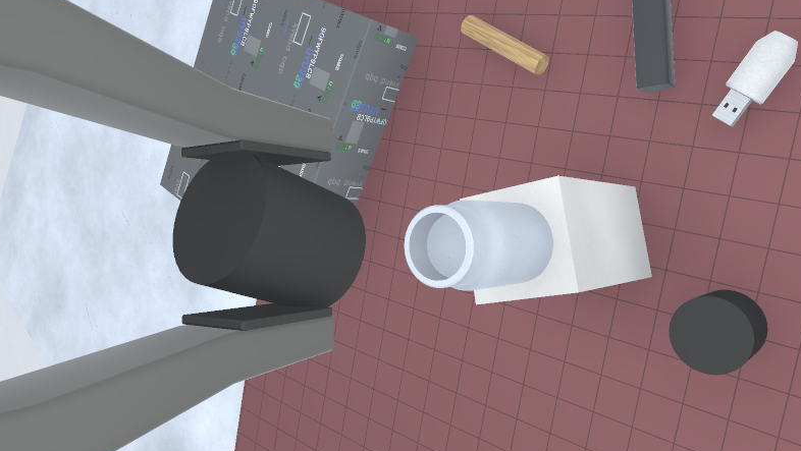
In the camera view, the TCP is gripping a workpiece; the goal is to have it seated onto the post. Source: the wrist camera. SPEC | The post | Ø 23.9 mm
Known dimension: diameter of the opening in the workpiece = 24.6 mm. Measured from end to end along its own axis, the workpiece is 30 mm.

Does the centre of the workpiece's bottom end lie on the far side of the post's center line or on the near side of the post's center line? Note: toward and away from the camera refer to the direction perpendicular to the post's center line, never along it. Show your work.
Leading end at [319, 251], post at [436, 246]
Gap along the axis ≈ 46.0 mm
Pushed straight on, it lands at [430, 246]
Its miss has a component of 6.0 px to the far side
Scale that way ≈ 2.89 px/mm
Offset = 6.0 / 2.89 = 2.1 mm
Answer: far side

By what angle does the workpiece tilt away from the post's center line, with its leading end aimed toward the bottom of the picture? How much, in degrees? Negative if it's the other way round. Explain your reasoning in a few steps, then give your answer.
Leading end at [319, 251]
30 mm back along its center line: [217, 215]
If it were straight, that would be at [213, 256]
The difference has a component of 41.3 px toward the top of the picture
At about 5.04 px/mm, that's 41.3 / 5.04 = 8.2 mm
Its rear end leans asin(8.2 / 30) = 16° that way, so its leading end points toward the bottom of the picture
Answer: 16

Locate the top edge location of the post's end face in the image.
[434, 206]

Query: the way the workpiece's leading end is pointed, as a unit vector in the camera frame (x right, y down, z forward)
[0.59, 0.28, 0.75]

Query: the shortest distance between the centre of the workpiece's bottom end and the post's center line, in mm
2.1

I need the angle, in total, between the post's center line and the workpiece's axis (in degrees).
16
